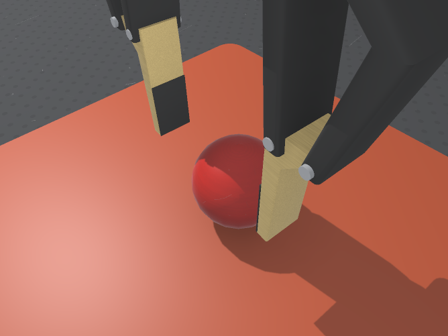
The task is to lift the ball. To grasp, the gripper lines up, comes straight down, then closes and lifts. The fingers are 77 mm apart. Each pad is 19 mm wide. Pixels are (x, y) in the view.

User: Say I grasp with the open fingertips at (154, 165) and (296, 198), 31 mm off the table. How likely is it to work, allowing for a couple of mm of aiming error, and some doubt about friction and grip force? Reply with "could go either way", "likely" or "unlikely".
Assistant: likely
